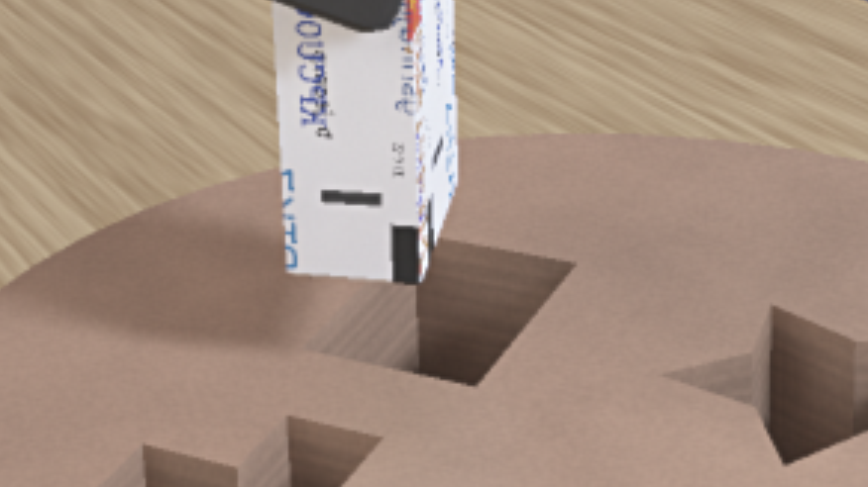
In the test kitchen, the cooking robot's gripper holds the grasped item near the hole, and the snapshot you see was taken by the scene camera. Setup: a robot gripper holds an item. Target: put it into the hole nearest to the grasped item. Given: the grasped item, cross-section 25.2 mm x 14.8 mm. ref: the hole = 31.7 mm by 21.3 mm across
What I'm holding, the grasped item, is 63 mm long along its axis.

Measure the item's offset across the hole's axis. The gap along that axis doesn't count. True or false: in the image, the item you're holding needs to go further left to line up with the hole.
False

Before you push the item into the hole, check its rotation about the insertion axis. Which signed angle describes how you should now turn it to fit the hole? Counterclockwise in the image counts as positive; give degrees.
-14°

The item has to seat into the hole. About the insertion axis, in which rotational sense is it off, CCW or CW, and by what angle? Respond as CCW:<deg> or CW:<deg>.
CCW:14

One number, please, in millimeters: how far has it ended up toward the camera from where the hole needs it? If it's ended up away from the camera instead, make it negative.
+5 mm

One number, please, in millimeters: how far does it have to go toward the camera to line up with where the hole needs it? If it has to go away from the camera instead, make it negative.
-5 mm

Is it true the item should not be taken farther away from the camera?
No
